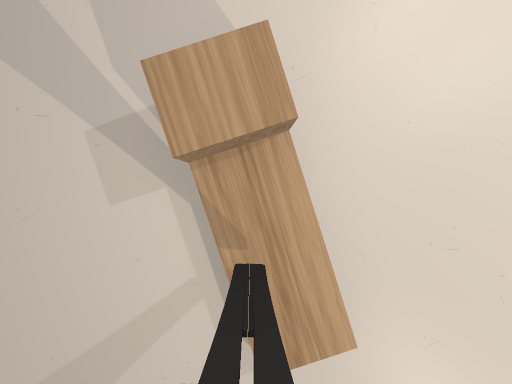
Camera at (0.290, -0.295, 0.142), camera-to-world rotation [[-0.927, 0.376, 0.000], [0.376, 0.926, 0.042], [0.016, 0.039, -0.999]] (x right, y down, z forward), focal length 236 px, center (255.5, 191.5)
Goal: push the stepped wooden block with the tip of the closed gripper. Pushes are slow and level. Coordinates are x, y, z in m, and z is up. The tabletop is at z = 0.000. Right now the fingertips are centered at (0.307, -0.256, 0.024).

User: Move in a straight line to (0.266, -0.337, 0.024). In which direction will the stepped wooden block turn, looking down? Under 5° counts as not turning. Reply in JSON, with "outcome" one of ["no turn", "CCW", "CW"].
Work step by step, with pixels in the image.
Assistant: The push goes from (249, 266) to (266, 84).
In the image, it goes mostly up.
The center of mass is at (253, 190).
The push's line passes through the center of mass.
Pushing up, through the center of mass, slides it with almost no turn.
Answer: {"outcome": "no turn"}
